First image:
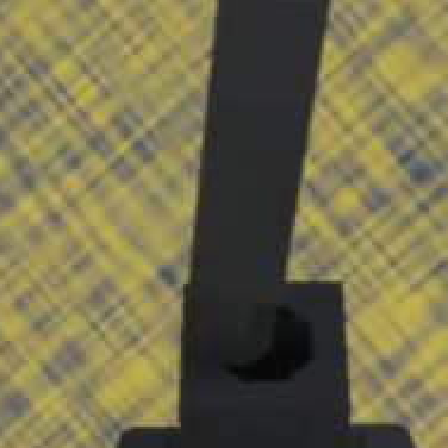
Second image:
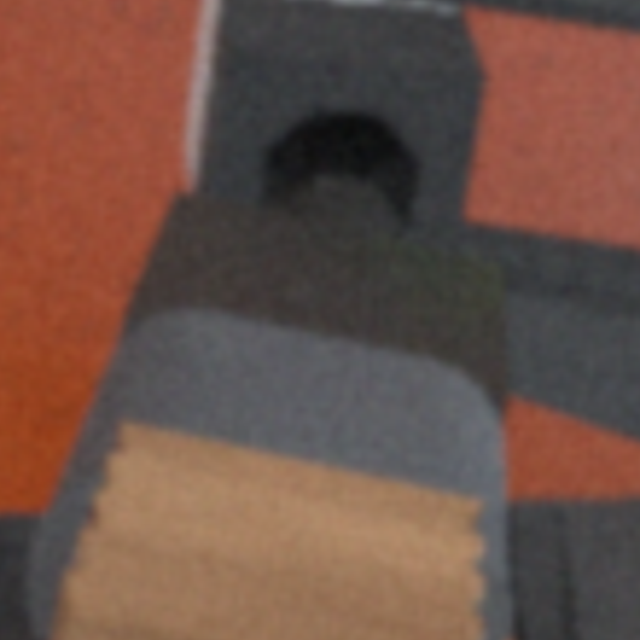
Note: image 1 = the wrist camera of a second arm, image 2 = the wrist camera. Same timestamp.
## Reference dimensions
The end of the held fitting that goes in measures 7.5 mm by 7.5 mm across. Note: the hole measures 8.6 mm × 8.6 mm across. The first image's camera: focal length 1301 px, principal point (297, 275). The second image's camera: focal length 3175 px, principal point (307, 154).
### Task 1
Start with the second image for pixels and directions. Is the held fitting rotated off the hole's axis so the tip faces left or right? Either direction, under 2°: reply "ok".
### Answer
Right
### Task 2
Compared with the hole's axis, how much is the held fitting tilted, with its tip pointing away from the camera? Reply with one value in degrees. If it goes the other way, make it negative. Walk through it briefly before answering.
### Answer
If it were straight, the held fitting would be seen about 21° from end-on
It's seen about 13° from end-on
Its tail end leans 21 - 13 = 8° closer to the camera, so its tip points farther from the camera
So: 8
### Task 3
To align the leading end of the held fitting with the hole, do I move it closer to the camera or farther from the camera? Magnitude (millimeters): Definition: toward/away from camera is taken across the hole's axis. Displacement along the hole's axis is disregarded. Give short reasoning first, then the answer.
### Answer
The second image: tip at (332, 241), hole at (340, 185)
The first image: tip at (228, 336), hole at (264, 342)
Let g be the gap along the axis, d the offset away from the second image's camera, and s the offset to the right in the second image
s ≈ -1.0 mm
In the second image it looks 3.0 mm out along the axis: 0.35 g + 0.94 d + 0.01 s = 3.0
In the first image it looks 0.5 mm out along the axis: 0.65 g - 0.23 d - 0.72 s = 0.5
Solving: g = 0.7 mm, d = 2.9 mm
So: 2.9 mm closer
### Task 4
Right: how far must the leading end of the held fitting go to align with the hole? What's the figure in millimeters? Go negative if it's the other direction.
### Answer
1.0
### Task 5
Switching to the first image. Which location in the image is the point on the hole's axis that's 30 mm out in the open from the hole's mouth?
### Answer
(261, 65)
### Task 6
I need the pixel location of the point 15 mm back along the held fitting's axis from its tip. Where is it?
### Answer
(247, 197)
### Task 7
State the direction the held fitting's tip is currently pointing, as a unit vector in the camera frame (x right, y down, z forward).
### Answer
[-0.13, 0.77, 0.63]
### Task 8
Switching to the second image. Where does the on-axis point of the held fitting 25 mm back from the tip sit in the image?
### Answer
(312, 359)
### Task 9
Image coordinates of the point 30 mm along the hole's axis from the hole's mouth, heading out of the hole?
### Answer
(382, 405)
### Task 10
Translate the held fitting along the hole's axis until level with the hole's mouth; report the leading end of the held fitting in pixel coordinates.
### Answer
(332, 236)
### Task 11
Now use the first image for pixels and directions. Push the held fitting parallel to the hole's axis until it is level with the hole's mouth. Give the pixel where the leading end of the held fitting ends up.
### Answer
(229, 342)
